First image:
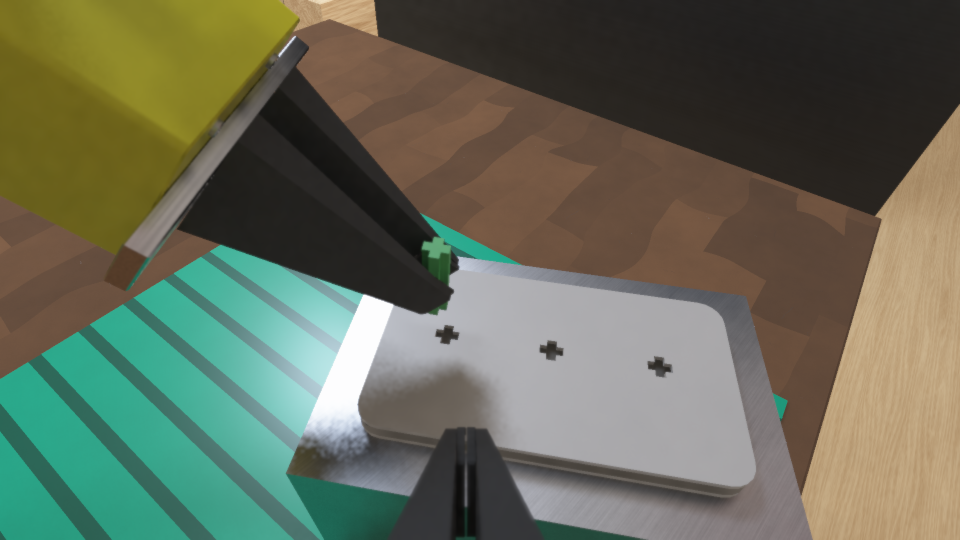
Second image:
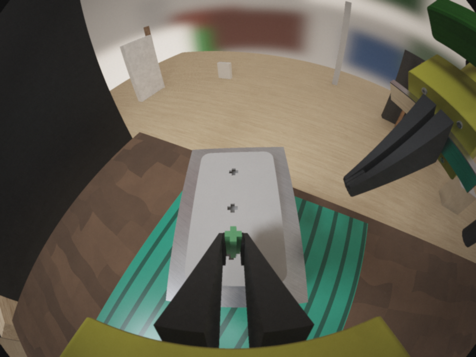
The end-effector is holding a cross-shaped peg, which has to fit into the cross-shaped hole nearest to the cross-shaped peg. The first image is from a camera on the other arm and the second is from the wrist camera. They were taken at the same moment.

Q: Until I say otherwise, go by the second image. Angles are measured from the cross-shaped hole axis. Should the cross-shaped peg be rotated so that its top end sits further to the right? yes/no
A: no
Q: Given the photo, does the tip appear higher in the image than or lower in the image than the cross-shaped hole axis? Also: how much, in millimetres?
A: Lower, 3.6 mm
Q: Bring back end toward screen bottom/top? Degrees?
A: Toward screen bottom, 3.4°
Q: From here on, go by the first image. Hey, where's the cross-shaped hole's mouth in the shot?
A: (447,334)
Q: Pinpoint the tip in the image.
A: (435,304)
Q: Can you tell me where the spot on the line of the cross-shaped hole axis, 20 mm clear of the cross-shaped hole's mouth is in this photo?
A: (446,303)
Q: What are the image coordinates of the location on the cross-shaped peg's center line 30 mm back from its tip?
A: (436,253)
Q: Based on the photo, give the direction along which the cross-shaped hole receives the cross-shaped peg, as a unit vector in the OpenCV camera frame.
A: [-0.03, 0.70, 0.71]
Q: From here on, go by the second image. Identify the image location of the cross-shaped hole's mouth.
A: (231,254)
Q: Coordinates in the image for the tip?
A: (233,251)
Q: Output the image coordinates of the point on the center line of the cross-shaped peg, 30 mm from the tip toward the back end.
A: (233,235)
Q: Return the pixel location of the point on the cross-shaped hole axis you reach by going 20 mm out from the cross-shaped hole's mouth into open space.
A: (229,247)
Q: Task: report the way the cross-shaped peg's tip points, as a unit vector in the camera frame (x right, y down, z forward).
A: [-0.02, 0.66, 0.75]
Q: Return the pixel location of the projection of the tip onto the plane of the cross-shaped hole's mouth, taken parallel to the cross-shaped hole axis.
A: (235,258)
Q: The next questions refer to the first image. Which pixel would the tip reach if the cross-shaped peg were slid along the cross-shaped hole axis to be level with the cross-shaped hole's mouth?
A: (437,339)
